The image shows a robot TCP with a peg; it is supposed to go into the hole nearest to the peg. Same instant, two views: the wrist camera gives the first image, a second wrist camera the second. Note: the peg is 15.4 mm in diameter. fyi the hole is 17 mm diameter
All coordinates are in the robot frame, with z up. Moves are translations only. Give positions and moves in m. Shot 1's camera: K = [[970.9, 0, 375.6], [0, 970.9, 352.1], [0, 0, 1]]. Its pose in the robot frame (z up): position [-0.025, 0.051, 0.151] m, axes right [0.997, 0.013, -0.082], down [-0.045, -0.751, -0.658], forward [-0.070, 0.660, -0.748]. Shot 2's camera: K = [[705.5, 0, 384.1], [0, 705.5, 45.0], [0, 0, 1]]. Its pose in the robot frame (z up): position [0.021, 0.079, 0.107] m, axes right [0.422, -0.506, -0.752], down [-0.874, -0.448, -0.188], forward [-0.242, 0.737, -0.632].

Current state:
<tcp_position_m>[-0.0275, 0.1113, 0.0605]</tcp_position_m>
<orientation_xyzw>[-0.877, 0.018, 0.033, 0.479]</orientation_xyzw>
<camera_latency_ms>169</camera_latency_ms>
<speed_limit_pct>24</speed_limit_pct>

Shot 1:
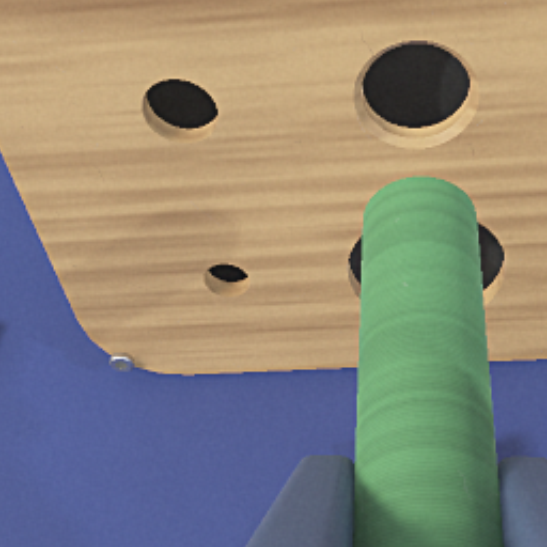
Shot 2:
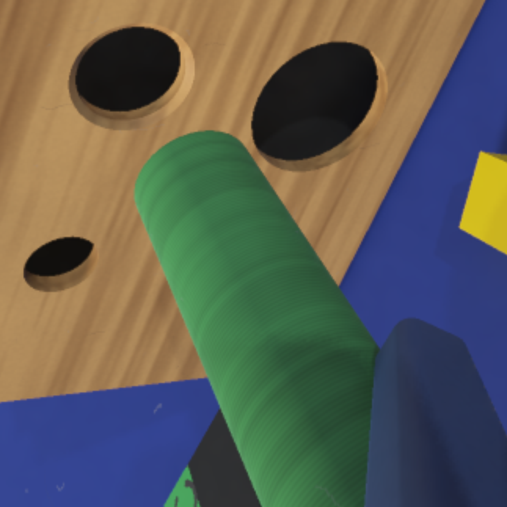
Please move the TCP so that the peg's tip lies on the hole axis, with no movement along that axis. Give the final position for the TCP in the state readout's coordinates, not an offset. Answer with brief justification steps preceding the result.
Now at [-0.0275, 0.1113, 0.0605]
Move by [0.0000, 0.0000, 0.0012]
x: -0.0275 + 0.0000 = -0.0275
y: 0.1113 + 0.0000 = 0.1113
z: 0.0605 + 0.0012 = 0.0617
Final answer: [-0.0275, 0.1113, 0.0617]

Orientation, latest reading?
[-0.877, 0.018, 0.033, 0.479]
